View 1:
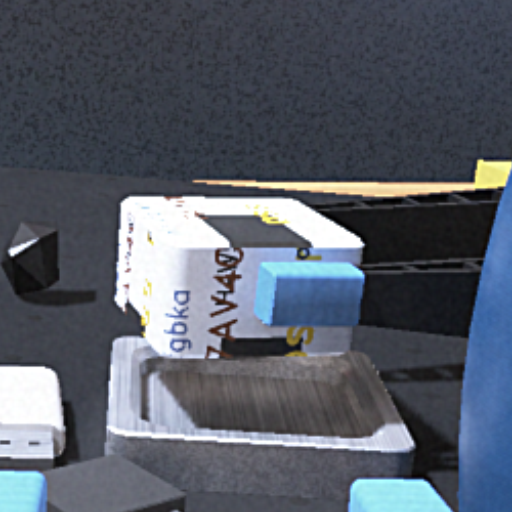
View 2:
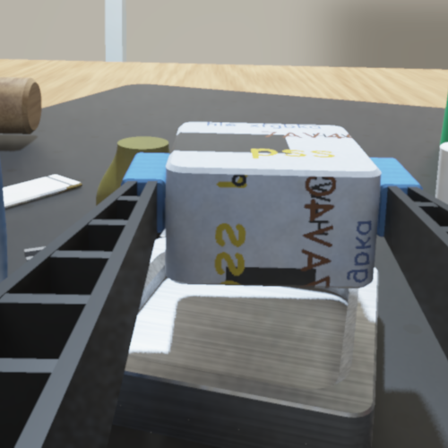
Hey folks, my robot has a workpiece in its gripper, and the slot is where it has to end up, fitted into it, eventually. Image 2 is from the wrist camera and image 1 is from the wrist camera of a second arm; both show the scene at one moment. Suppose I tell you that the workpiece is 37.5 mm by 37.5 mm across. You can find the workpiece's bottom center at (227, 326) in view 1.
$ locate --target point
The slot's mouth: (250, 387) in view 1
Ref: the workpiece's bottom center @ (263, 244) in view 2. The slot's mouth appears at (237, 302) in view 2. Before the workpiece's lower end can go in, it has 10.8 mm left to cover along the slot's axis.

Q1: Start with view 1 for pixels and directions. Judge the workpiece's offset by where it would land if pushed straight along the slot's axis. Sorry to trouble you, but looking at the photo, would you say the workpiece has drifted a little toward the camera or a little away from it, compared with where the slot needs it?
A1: away
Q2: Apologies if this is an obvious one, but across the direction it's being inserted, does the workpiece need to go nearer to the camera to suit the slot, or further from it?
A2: nearer
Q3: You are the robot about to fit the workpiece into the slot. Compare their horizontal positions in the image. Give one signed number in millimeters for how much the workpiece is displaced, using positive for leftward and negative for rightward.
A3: +5.6 mm
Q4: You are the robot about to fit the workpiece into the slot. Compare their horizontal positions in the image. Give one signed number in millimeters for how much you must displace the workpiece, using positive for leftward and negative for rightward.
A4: -5.6 mm
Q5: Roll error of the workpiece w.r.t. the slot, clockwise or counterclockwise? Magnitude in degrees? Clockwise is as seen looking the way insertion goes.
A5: 15° counterclockwise
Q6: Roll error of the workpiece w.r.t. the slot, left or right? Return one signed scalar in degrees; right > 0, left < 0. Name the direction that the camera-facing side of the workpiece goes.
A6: 15
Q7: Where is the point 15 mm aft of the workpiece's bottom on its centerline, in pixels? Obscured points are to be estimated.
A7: (234, 251)
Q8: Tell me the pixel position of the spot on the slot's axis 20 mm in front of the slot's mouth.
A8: (260, 288)
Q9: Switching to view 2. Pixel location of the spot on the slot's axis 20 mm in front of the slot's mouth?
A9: (240, 208)
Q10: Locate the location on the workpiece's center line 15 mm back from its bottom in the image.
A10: (266, 174)
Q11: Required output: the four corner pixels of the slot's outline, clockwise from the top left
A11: (172, 247), (351, 271), (336, 387), (91, 343)
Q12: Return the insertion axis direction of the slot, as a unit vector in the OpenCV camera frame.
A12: [-0.03, 0.98, 0.18]
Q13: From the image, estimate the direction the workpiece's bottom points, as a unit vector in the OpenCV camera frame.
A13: [-0.03, 0.98, 0.18]
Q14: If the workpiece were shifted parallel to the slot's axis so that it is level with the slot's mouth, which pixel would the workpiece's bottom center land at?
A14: (261, 293)
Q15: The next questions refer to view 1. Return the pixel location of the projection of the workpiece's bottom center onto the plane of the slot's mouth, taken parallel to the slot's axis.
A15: (222, 378)
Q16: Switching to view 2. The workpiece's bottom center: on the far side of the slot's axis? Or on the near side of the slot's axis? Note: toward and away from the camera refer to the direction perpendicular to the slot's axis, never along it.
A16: Far side
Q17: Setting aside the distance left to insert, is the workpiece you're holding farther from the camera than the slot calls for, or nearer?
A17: Farther
